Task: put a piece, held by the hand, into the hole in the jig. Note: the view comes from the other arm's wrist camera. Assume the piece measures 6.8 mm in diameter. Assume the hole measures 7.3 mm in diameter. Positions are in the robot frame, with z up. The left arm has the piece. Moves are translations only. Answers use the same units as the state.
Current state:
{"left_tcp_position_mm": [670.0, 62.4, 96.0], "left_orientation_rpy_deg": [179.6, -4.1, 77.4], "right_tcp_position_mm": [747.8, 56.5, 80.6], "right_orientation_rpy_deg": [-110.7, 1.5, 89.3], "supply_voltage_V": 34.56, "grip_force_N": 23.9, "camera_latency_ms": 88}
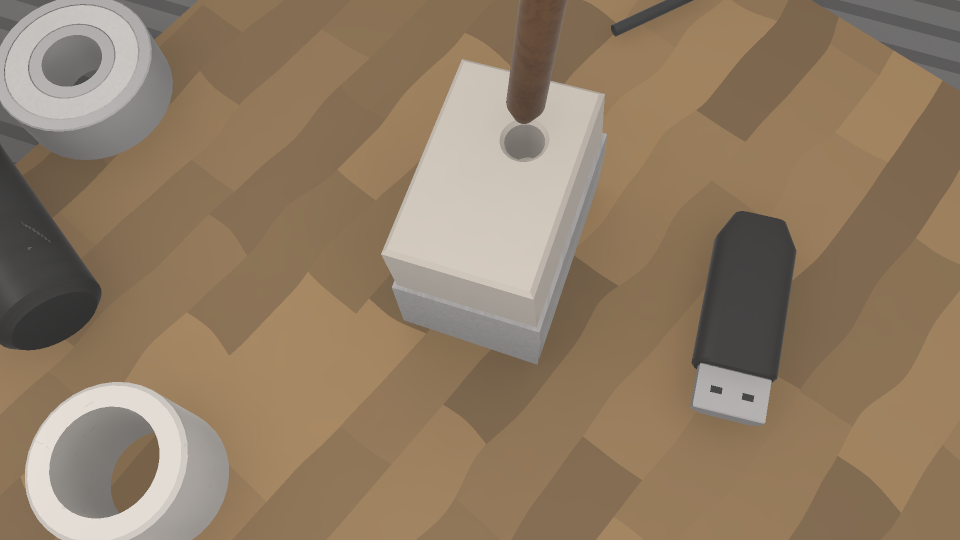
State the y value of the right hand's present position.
56.5

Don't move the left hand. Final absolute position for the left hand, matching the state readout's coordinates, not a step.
[670.0, 62.4, 96.0]
